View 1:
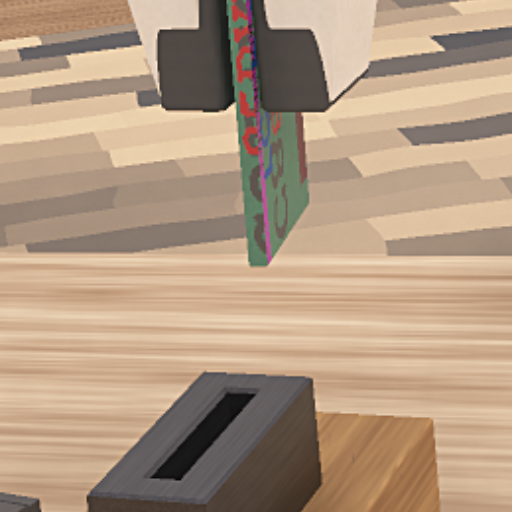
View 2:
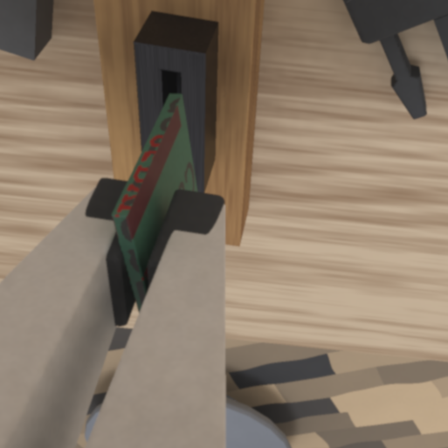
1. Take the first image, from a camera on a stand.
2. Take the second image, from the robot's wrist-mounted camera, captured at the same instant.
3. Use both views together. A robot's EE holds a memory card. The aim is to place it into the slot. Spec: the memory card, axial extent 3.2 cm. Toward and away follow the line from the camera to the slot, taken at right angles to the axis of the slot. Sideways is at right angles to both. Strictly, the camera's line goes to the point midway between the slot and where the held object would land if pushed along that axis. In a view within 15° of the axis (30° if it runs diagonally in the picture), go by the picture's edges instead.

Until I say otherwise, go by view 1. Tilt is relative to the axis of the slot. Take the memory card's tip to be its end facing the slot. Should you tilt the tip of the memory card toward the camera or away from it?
away

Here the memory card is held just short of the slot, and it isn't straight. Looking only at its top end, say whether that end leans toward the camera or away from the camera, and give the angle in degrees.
Away from the camera, 2°

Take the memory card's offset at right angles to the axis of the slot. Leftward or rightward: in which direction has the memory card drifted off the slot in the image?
Rightward

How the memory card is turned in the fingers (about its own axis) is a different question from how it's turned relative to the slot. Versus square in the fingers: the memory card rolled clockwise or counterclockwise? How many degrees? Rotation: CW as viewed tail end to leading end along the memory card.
Counterclockwise, 8°

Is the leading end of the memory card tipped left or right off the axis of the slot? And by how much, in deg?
Left, 1°

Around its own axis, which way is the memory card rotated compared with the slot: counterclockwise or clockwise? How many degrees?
Counterclockwise, 8°

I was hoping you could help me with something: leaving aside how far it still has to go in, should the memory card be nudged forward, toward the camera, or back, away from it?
forward

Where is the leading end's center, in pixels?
(280, 234)

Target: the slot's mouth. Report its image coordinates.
(203, 431)

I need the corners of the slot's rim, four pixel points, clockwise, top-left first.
(227, 388), (256, 390), (178, 478), (147, 476)

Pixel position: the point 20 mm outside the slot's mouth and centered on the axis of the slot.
(186, 264)

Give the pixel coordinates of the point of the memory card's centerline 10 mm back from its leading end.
(273, 149)

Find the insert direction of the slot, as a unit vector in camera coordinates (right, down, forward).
[0.12, 0.95, 0.28]

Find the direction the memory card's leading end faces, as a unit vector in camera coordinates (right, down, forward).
[0.10, 0.96, 0.25]

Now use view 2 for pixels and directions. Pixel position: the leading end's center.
(186, 153)

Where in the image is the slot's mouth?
(171, 126)

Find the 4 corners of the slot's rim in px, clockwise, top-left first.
(160, 71), (178, 74), (181, 174), (165, 172)

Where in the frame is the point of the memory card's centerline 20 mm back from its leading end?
(157, 226)

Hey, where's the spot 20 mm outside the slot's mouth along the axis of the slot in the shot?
(146, 186)

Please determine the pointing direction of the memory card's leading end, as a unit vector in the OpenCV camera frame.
[0.07, -0.68, 0.73]

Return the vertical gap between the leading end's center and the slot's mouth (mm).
20.3 mm

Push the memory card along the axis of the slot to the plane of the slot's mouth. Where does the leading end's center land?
(208, 92)

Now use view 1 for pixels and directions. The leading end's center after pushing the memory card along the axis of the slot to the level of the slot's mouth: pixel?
(296, 402)
